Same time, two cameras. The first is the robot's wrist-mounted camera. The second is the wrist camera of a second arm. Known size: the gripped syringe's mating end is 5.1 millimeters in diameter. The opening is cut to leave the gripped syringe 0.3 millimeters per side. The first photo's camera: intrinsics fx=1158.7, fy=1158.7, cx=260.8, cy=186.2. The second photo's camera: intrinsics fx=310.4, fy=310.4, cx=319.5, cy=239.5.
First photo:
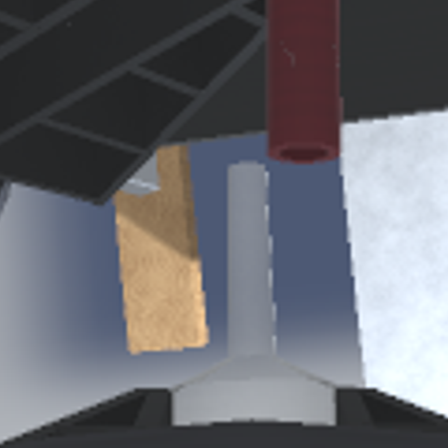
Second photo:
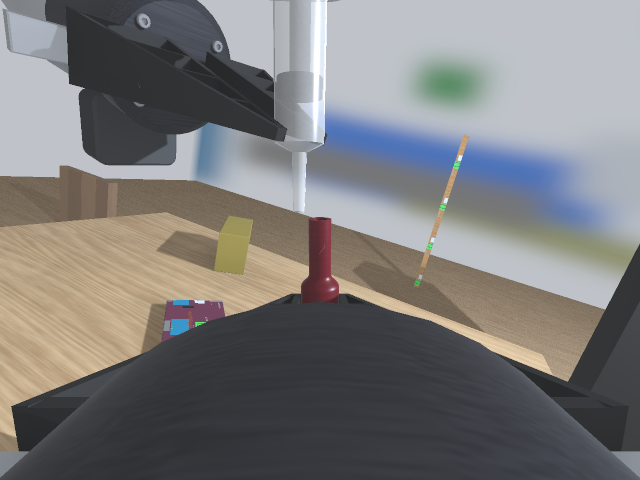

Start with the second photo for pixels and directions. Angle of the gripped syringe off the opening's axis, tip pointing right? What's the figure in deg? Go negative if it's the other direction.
-1
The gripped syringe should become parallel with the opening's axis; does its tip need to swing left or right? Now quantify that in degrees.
Right, 1°
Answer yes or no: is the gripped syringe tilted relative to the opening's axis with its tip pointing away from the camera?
No
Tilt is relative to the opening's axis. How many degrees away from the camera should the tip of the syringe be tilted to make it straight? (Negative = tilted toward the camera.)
2°
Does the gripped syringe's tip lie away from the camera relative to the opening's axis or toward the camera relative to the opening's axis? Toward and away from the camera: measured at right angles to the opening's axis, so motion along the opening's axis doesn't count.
Toward
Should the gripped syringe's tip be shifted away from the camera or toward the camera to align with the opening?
Away
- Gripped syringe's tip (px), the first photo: (247, 167)
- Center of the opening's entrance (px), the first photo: (303, 153)
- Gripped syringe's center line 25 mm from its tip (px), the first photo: (253, 399)
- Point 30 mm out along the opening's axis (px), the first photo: (304, 422)
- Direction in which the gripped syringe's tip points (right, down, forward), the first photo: [-0.03, -0.97, 0.25]
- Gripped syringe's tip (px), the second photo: (298, 211)
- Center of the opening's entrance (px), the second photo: (319, 218)
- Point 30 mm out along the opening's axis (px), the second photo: (319, 133)
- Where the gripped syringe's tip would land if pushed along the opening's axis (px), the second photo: (299, 219)
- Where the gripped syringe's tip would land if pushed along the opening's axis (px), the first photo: (247, 141)
